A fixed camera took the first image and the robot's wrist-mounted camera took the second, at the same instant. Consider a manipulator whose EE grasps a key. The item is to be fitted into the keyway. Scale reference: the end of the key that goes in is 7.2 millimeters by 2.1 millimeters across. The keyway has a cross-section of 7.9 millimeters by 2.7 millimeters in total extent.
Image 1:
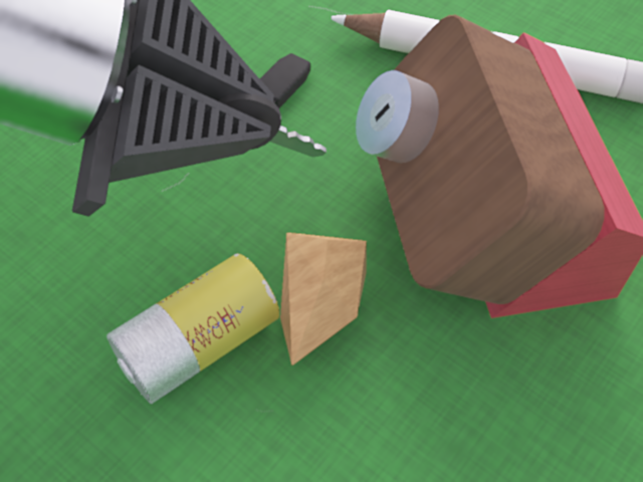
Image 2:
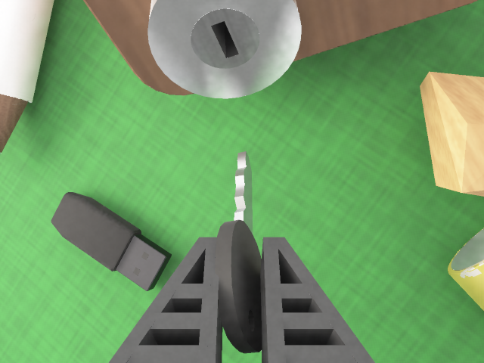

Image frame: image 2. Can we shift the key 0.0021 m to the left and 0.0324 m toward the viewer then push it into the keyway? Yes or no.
No. Swing the key's back end 3° to the right, pivoting on its tip. Roll it 2° anticlockwise, as seen from its back end. Then make that move, and slide it straight in.

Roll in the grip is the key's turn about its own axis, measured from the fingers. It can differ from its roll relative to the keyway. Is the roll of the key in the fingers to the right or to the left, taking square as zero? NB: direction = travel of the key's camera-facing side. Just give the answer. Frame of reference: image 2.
left
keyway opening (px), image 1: (382, 112)
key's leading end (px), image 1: (324, 151)
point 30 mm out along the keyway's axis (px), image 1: (310, 86)
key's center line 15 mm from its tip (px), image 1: (290, 139)
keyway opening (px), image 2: (225, 40)
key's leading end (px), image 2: (243, 154)
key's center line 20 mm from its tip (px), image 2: (243, 223)
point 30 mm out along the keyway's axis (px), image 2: (232, 157)
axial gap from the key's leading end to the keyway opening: 0.0009 m
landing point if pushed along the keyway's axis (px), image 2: (243, 152)
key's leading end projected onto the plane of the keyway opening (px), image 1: (326, 152)
